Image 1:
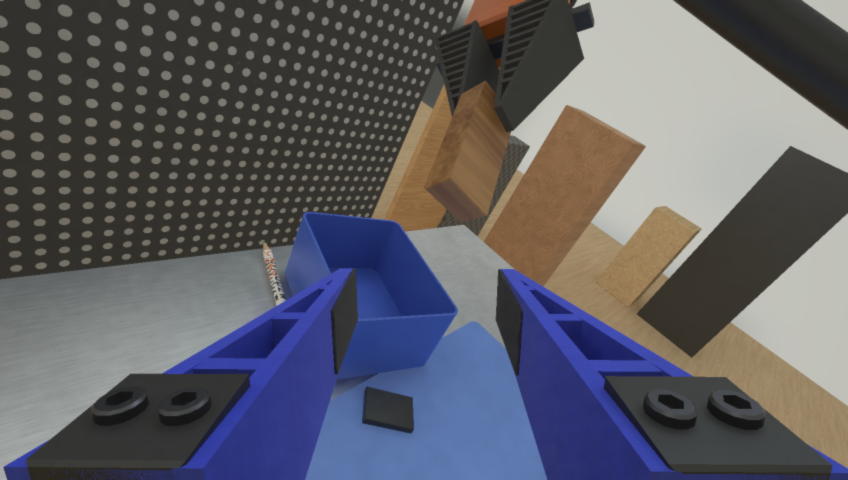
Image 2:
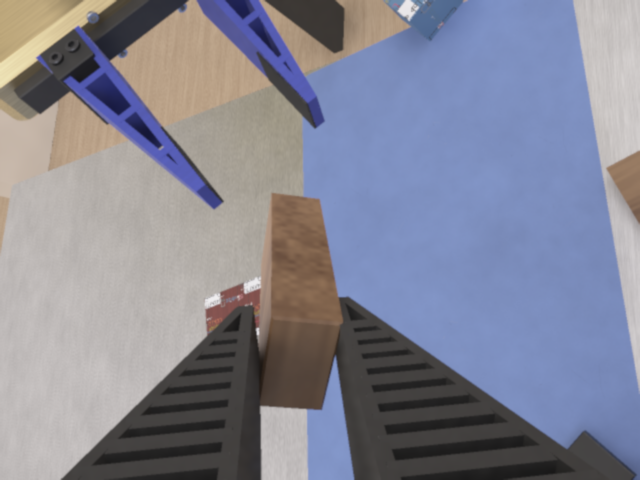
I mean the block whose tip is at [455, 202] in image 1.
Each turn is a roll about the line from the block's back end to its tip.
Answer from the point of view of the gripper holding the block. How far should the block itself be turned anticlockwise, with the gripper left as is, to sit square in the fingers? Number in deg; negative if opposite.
+12
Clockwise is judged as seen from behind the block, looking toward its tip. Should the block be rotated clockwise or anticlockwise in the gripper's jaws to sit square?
anticlockwise
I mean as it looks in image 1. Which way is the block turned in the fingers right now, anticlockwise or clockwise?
anticlockwise
